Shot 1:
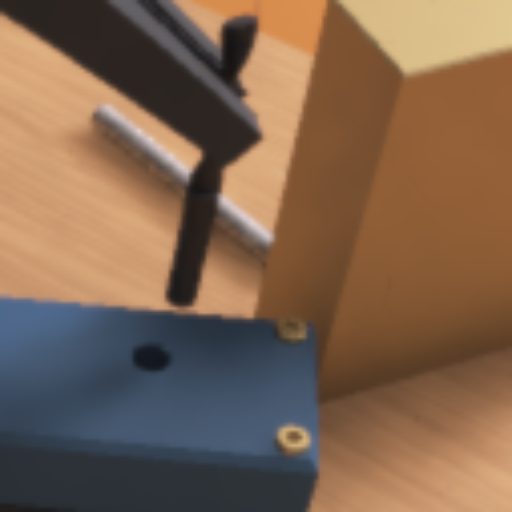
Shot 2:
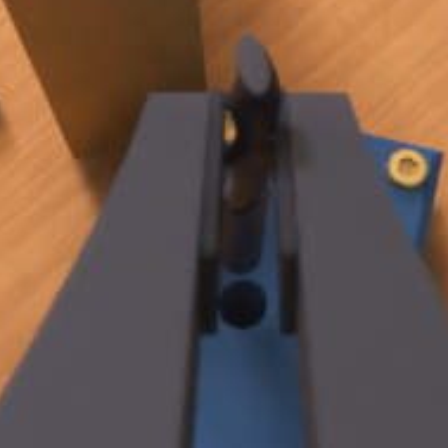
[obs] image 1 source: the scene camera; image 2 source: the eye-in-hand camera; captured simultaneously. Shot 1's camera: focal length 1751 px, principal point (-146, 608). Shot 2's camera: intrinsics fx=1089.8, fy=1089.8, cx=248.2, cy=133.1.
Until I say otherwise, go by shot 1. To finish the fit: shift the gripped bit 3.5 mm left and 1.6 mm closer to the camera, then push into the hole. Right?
Yes. It's already straight, so go ahead.
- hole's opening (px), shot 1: (151, 357)
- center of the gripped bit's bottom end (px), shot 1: (180, 299)
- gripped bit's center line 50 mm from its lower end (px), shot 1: (226, 87)
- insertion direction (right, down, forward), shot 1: [0.01, 0.60, 0.80]
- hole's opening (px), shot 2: (242, 304)
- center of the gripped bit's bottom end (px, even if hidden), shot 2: (240, 255)
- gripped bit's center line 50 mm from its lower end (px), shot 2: (248, 120)
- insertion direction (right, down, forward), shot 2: [0.00, 0.36, 0.93]
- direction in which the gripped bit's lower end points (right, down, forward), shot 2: [-0.03, 0.37, 0.93]
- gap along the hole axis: 14.9 mm
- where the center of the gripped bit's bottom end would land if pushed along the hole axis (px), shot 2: (240, 279)
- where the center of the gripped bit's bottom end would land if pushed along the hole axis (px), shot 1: (170, 354)
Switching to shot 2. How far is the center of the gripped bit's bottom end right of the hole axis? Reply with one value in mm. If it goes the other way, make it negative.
-0.3
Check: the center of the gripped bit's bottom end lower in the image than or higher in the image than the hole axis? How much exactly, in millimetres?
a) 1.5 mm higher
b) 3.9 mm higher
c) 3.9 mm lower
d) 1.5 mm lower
b
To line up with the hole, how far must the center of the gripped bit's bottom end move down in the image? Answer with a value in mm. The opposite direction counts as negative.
+3.9
